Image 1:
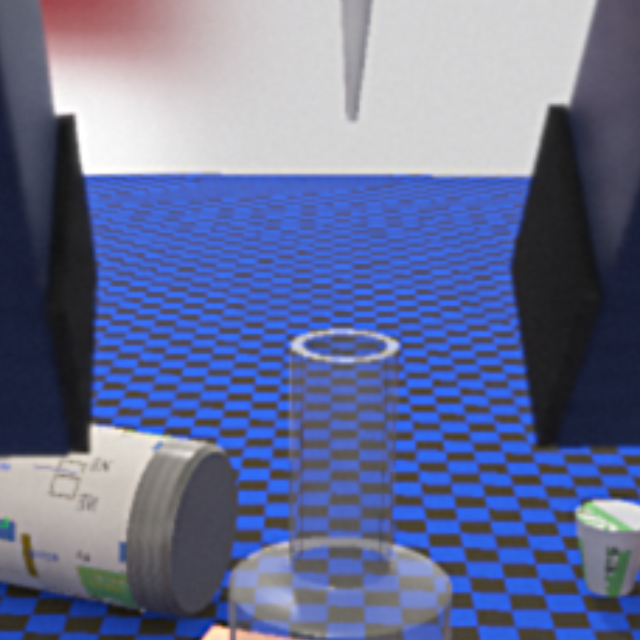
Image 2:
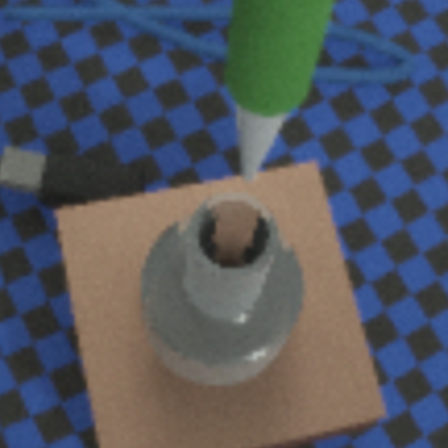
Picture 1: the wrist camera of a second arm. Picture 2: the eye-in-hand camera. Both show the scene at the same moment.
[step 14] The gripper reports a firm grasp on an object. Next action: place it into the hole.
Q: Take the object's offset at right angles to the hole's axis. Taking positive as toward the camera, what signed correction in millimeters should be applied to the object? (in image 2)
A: -1.2 mm
